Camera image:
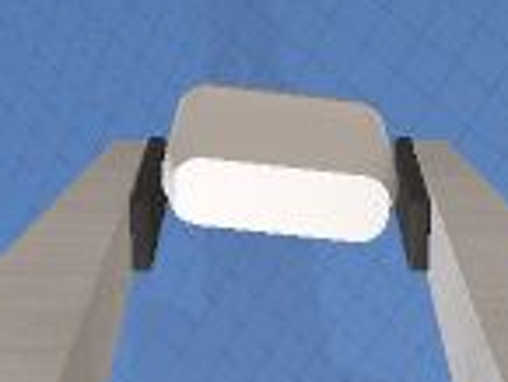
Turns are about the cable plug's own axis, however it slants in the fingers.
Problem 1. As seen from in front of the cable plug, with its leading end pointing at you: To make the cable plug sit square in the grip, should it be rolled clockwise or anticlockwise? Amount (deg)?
clockwise, 7 degrees
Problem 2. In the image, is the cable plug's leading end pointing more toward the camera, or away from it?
away
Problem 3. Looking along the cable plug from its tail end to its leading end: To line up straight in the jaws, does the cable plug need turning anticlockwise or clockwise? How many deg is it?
anticlockwise, 7 degrees
